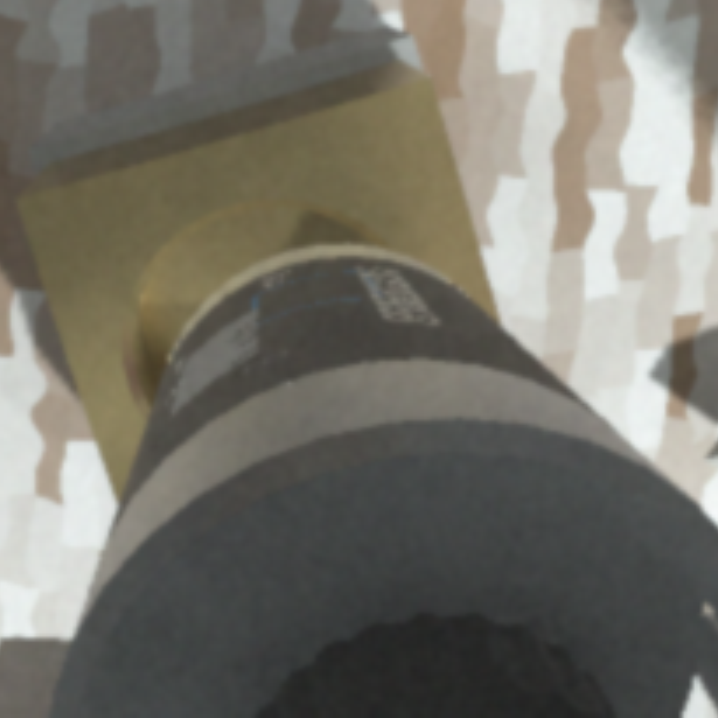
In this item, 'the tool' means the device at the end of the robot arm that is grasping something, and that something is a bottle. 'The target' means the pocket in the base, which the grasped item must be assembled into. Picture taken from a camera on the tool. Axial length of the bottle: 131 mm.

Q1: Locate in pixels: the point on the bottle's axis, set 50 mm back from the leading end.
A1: (360, 510)

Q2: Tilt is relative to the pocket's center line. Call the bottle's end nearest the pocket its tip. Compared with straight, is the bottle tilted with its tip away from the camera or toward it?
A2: It's tilted with its tip away from the camera.

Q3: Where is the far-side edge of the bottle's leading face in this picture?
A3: (359, 566)

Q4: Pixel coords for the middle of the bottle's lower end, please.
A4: (337, 416)

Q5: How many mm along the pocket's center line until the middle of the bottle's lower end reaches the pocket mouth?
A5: Hard to tell at this size: about 41 to 70 mm. A closer look would settle it.

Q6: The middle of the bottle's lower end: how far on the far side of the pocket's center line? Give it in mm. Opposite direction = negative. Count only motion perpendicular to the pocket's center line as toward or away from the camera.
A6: -6

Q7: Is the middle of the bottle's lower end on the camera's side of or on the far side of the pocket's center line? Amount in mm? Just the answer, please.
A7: Camera's side, 6 mm

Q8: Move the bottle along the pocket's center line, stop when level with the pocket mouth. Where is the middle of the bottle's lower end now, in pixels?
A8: (314, 312)

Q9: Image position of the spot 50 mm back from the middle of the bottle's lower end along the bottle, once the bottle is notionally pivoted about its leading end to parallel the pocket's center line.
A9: (365, 547)

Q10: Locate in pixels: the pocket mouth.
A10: (276, 348)
